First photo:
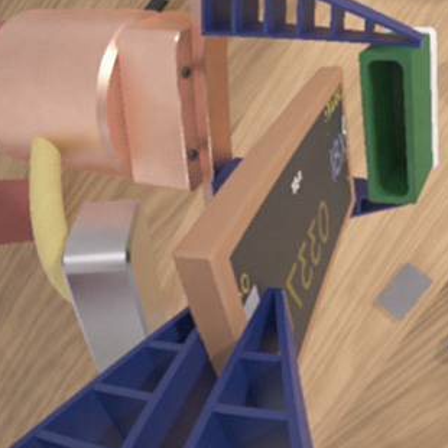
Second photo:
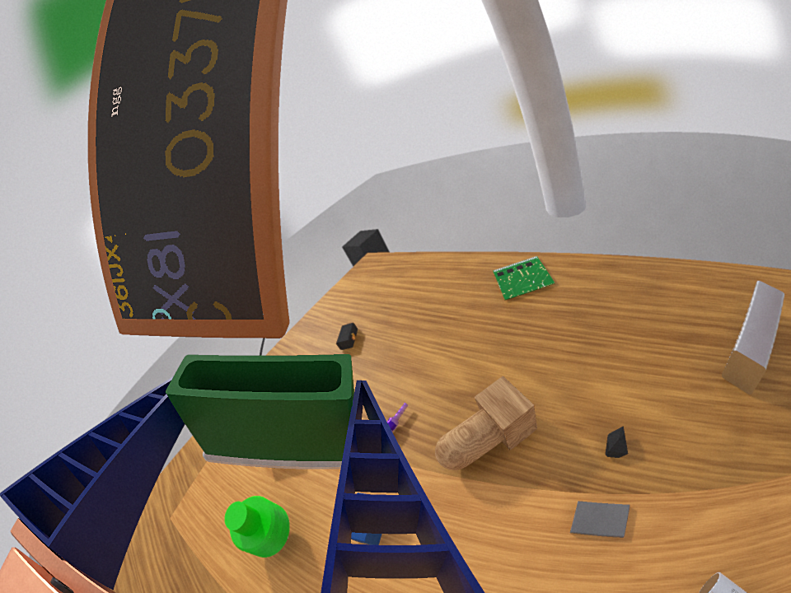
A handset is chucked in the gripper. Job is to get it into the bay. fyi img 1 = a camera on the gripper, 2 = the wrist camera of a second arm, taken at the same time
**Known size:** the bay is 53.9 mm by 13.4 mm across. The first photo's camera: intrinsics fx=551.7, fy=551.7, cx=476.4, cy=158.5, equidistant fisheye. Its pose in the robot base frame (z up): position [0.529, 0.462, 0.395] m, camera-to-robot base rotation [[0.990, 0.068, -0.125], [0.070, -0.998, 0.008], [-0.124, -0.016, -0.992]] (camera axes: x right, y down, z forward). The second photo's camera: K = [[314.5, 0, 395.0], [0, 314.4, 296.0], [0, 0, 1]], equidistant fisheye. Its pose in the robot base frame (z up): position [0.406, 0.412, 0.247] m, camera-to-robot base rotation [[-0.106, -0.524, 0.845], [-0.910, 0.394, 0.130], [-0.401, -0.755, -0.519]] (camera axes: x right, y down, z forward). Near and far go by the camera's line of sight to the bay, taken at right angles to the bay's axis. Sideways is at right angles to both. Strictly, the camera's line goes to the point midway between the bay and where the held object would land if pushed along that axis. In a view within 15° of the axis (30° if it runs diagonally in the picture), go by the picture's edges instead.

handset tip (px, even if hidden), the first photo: [337, 137]
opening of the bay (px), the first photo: [388, 131]
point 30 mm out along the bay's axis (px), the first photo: [363, 166]
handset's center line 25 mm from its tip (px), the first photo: [319, 172]
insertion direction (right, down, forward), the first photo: [0.12, -0.41, 0.90]
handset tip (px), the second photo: [195, 330]
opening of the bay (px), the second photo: [254, 375]
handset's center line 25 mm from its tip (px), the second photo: [175, 228]
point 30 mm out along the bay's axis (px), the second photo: [229, 289]
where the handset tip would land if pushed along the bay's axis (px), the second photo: [224, 399]
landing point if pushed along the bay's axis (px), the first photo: [360, 111]
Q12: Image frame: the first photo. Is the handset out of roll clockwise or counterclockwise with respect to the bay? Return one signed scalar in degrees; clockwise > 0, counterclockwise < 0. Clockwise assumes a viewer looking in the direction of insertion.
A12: 0
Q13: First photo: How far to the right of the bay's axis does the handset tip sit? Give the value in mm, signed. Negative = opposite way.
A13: -10.0
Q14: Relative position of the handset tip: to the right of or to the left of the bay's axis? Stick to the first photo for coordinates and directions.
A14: left
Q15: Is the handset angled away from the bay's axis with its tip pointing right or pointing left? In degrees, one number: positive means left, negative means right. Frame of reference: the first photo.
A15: 8
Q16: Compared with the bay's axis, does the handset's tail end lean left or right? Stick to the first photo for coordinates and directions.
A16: right
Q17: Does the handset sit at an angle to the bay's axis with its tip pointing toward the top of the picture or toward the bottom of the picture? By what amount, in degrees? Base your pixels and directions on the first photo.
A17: up, 1°
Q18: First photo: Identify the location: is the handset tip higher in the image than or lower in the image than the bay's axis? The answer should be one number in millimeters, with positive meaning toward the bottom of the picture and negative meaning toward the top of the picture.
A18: -7.4
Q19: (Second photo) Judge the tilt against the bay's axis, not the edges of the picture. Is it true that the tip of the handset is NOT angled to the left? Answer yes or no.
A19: no
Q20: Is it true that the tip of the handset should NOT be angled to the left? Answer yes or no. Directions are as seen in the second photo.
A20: yes
